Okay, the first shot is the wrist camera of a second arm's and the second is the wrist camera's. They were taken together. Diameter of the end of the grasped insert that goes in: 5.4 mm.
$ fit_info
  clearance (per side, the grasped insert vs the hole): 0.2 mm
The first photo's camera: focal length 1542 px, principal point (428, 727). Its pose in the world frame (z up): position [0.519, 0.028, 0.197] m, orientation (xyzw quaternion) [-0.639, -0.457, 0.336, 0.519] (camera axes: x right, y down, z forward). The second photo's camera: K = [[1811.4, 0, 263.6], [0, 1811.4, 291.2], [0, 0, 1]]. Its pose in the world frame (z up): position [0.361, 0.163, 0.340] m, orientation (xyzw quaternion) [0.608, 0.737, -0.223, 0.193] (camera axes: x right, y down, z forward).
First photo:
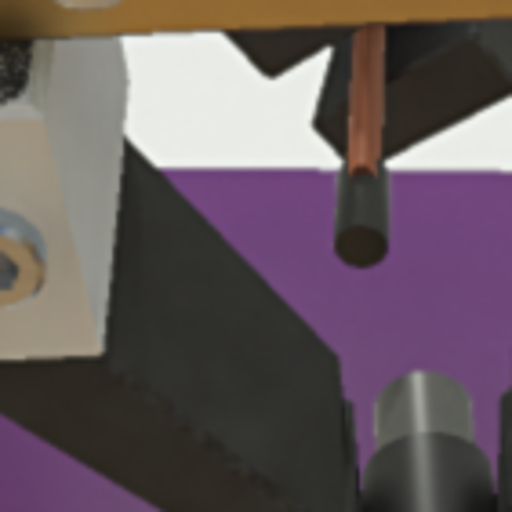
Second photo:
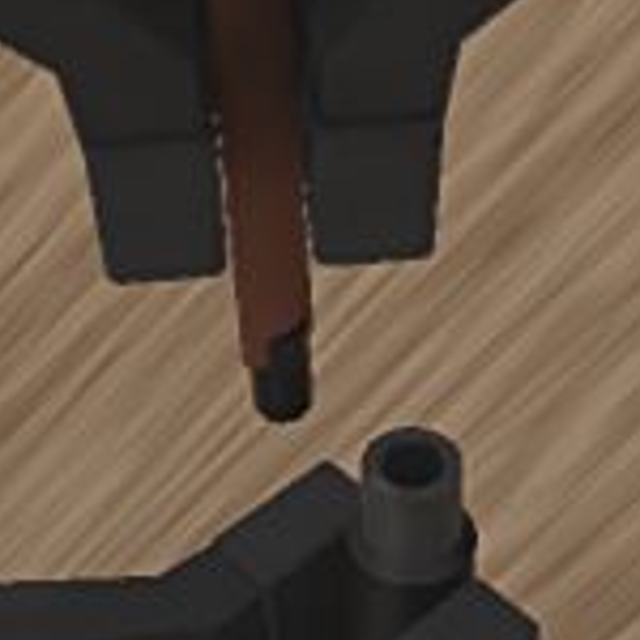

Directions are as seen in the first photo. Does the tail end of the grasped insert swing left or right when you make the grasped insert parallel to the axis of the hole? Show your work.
Leading end at (361, 247)
30 mm back along its center line: (368, 58)
If it were straight, that would be at (354, 74)
The difference has a component of 14.4 px right
At about 9.35 px/mm, that's 14.4 / 9.35 = 1.5 mm
Its tail end leans asin(1.5 / 30) = 3° that way, so its leading end points left
Answer: left
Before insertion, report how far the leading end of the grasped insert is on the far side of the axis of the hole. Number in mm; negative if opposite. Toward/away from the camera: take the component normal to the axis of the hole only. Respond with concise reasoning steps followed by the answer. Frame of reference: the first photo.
The first photo: leading end at (361, 247), hole at (422, 409)
The second photo: leading end at (283, 401), hole at (411, 463)
Let g be the gap along the axis, d the offset away from the first photo's camera, and s the offset to the right in the first photo
s ≈ -5.1 mm
In the first photo it looks 15.6 mm out along the axis: 0.67 g - 0.74 d - 0.02 s = 15.6
In the second photo it looks 5.3 mm out along the axis: 0.69 g + 0.5 d - 0.52 s = 5.3
Solving: g = 11.5 mm, d = -10.5 mm
Answer: -10.5
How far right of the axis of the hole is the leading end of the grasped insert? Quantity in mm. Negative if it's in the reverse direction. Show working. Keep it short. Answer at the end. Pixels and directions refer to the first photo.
Leading end at (361, 247), hole at (422, 409)
Gap along the axis ≈ 11.4 mm
Pushed straight in, it lands at (363, 324)
Its miss has a component of 54.4 px left
Scale that way ≈ 10.61 px/mm
Offset = 54.4 / 10.61 = 5.1 mm
Answer: -5.1
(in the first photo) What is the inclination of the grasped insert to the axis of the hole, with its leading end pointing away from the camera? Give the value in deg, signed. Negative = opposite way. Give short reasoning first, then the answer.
Leading end at (361, 247)
30 mm back along its center line: (368, 58)
If it were straight, that would be at (354, 74)
The difference has a component of 16.5 px toward the camera
At about 8.79 px/mm, that's 16.5 / 8.79 = 1.9 mm
Its tail end leans asin(1.9 / 30) = 4° that way, so its leading end points away from the camera
Answer: 4
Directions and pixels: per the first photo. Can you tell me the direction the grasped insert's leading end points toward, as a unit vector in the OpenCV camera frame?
[0.00, 0.84, -0.54]
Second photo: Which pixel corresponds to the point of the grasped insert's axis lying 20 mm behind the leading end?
(268, 236)
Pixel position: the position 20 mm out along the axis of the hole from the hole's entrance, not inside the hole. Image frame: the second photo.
(412, 300)
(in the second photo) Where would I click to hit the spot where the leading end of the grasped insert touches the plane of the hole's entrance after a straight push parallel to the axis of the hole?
(289, 491)
